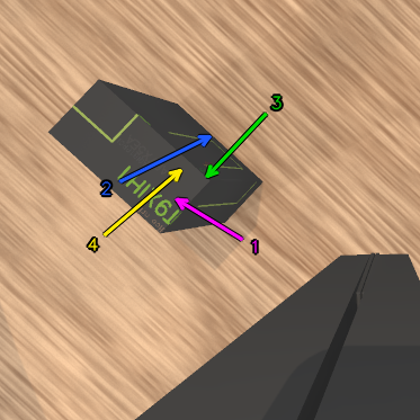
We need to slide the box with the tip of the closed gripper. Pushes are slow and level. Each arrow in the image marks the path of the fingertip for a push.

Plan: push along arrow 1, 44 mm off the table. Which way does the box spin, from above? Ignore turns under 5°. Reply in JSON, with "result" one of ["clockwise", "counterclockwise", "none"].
{"result": "clockwise"}
